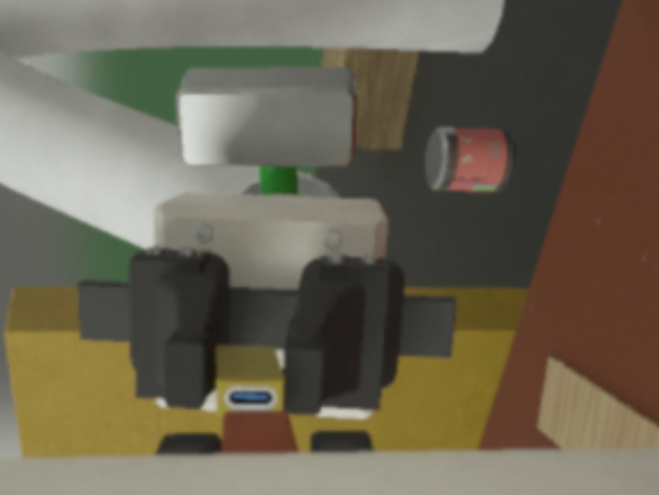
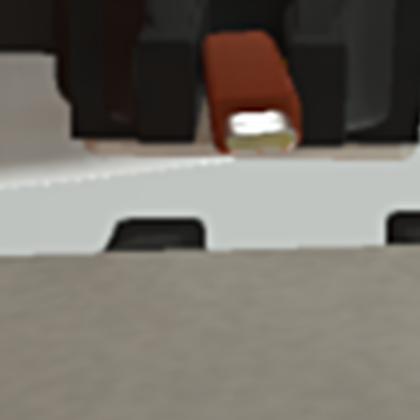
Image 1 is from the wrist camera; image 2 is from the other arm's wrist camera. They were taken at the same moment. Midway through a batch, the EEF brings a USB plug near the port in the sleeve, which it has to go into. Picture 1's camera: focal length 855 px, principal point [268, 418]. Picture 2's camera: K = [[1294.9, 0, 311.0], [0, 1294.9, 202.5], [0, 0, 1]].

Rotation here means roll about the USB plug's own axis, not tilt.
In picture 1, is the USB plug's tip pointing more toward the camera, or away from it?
away
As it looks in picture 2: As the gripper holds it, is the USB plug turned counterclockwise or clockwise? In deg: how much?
3.5° counterclockwise
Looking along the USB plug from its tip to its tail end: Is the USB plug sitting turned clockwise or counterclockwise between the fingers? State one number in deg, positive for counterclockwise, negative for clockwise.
3.5
